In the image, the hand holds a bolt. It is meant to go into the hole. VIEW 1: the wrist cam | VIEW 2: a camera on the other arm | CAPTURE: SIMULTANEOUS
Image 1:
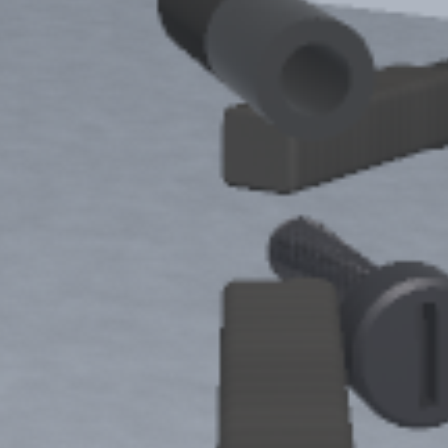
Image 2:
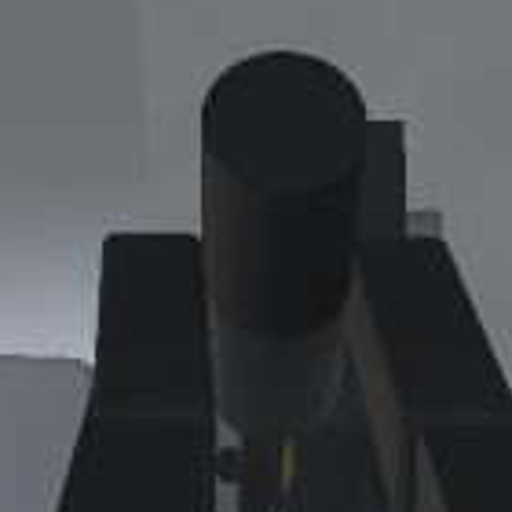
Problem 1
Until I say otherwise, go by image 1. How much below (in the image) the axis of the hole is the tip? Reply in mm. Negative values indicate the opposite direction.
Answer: +8
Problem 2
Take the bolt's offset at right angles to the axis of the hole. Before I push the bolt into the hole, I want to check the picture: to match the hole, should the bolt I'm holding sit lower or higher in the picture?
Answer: higher
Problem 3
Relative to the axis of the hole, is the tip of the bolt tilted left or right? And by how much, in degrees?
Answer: Left, 1°
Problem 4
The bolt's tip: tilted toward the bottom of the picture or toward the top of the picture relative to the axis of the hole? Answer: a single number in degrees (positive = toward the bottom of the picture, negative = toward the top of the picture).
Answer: +2
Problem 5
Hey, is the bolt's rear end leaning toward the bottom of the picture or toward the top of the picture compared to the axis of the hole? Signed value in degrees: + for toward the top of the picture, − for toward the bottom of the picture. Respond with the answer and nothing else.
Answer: +2
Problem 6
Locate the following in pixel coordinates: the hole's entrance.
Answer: [315, 79]
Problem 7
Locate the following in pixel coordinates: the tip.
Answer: [298, 248]
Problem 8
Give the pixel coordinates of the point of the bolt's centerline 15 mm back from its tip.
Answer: [363, 302]
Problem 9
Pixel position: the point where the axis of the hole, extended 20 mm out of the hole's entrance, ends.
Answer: [392, 134]
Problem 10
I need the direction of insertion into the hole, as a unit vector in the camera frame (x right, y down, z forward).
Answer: [-0.25, -0.09, 0.96]
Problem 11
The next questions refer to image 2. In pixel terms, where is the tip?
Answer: [353, 405]
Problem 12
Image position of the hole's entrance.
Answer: [272, 377]
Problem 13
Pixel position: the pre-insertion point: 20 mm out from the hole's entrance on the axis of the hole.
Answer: [267, 481]
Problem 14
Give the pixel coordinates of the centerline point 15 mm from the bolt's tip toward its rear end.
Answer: [338, 475]
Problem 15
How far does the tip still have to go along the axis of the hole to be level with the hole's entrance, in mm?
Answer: 22 mm
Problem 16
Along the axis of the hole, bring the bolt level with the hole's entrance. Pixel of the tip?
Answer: [368, 285]
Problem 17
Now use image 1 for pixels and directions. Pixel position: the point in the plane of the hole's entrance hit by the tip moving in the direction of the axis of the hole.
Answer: [223, 174]
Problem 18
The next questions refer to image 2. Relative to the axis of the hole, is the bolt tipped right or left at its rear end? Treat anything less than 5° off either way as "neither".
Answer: neither
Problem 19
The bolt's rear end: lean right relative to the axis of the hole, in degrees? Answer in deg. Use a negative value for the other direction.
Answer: -2
